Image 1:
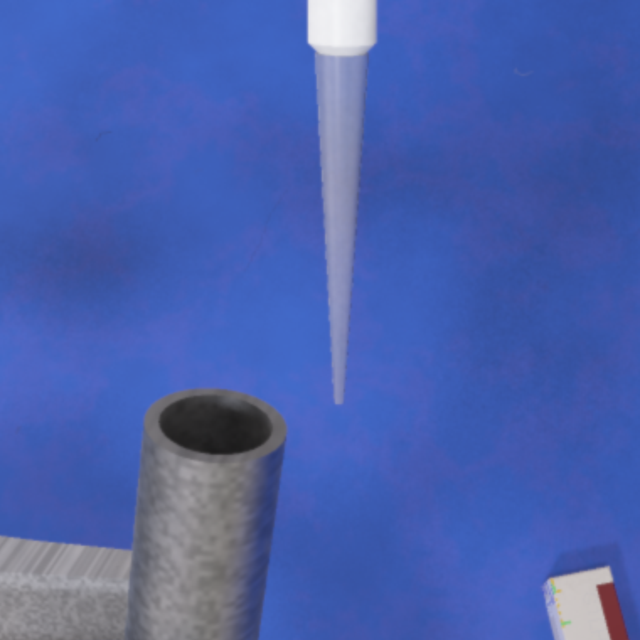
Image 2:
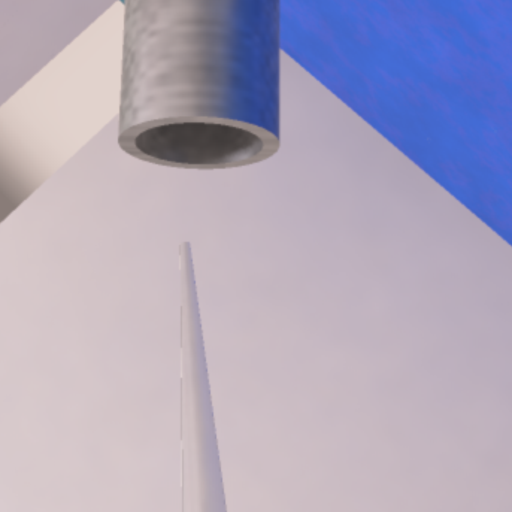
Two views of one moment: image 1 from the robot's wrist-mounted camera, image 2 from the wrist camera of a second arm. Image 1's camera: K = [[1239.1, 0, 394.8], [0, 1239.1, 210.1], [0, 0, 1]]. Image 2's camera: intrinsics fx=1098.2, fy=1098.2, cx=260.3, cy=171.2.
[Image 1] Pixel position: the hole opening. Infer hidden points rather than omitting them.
[216, 423]

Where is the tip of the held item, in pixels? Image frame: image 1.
[339, 402]

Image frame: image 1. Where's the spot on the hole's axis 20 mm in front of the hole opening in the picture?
[235, 250]

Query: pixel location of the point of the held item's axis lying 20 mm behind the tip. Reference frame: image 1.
[340, 211]

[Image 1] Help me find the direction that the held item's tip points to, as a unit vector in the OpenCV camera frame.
[-0.02, 0.97, 0.24]

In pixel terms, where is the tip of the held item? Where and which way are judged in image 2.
[185, 243]

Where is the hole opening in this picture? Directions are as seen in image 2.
[199, 144]

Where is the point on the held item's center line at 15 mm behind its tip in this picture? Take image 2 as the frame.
[195, 387]

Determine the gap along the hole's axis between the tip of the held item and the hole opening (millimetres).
6

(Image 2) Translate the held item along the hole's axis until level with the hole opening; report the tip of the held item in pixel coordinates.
[186, 184]

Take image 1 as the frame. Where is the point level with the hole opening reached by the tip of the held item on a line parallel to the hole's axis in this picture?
[330, 456]

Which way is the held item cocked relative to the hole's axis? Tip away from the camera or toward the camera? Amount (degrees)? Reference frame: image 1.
7° toward

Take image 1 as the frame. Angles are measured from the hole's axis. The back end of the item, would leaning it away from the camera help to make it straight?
No

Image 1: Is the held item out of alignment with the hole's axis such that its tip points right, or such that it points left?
right

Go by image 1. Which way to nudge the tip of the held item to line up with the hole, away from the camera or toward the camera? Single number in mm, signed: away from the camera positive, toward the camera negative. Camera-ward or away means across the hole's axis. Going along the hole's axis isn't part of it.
4
